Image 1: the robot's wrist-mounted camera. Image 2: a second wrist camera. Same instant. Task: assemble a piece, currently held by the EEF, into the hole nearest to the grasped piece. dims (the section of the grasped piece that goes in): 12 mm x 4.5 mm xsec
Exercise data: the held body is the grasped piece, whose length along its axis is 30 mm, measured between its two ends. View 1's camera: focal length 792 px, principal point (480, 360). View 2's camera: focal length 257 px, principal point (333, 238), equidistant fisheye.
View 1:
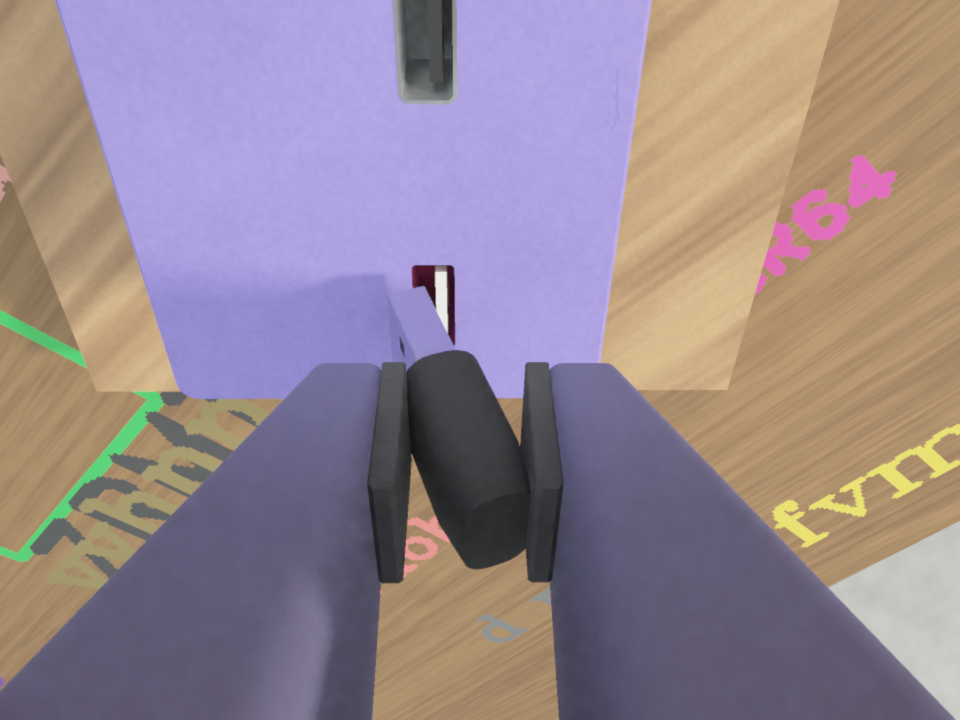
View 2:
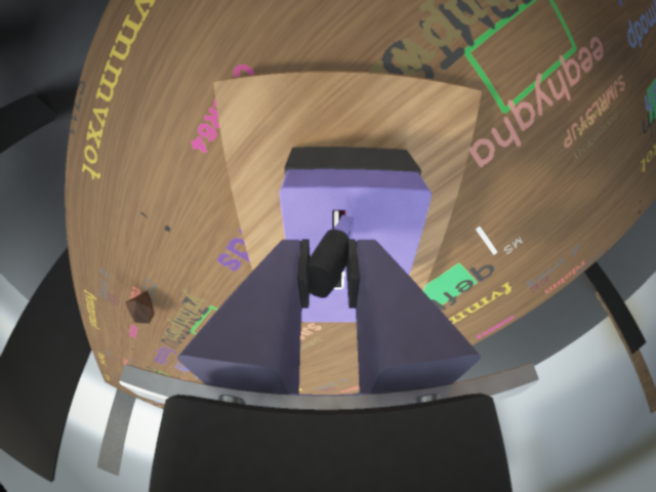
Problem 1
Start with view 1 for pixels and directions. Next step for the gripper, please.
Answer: Swing the piece's rear end 20° left and 4° towards the camera, pivoting on its tip. Move the piece 3.1 mm right. Then slide it straight in.
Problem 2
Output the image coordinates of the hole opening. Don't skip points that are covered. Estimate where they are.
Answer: (434, 307)
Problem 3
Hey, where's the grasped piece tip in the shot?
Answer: (407, 326)
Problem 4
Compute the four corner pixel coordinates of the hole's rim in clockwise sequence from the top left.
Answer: (411, 264), (454, 264), (455, 347), (415, 347)
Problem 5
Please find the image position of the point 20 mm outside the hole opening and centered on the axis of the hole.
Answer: (429, 421)
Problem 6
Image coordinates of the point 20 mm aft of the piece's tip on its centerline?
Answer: (463, 451)
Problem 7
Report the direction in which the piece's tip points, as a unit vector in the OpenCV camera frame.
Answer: [-0.35, -0.68, 0.65]
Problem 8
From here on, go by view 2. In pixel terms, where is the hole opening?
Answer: (338, 223)
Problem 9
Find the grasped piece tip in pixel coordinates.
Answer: (347, 229)
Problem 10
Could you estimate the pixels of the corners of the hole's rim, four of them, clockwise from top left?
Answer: (332, 209), (346, 209), (344, 236), (331, 236)
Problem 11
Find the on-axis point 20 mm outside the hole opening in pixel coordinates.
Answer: (340, 259)
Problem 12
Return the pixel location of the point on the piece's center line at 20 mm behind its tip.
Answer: (329, 261)
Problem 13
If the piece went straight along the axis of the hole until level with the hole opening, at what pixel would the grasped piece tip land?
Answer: (346, 223)
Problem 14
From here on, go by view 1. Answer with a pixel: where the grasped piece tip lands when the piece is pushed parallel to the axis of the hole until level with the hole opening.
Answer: (409, 307)
